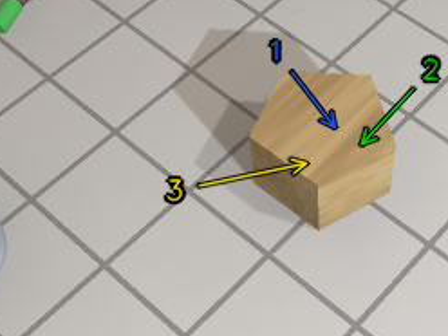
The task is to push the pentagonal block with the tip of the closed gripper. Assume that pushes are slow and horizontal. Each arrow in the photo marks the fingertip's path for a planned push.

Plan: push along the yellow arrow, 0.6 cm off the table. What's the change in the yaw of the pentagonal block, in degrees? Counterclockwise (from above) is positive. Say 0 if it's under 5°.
0
